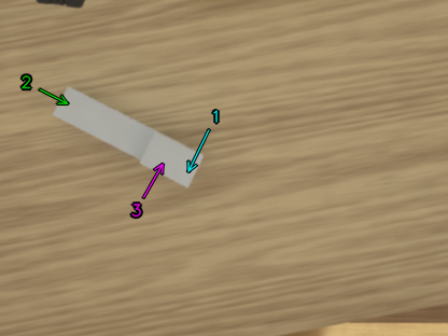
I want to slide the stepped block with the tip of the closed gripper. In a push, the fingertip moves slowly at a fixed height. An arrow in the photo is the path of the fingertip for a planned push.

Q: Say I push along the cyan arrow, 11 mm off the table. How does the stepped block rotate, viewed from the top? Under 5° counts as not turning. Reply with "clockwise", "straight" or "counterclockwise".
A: clockwise
